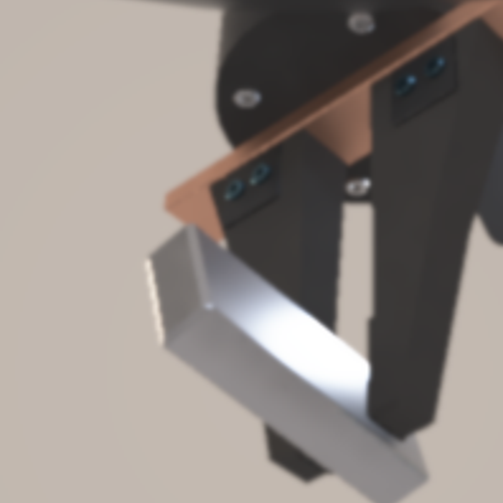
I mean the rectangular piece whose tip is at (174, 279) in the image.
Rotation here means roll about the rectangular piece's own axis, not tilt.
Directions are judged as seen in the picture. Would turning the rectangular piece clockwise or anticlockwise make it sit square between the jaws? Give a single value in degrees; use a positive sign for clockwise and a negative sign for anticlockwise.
17.4
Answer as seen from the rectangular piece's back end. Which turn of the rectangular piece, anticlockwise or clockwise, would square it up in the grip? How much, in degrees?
anticlockwise, 17.4°
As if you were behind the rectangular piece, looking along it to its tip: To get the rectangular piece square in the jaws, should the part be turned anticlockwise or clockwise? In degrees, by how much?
anticlockwise, 17.4°
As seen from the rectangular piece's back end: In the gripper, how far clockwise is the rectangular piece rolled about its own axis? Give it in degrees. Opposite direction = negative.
17.4
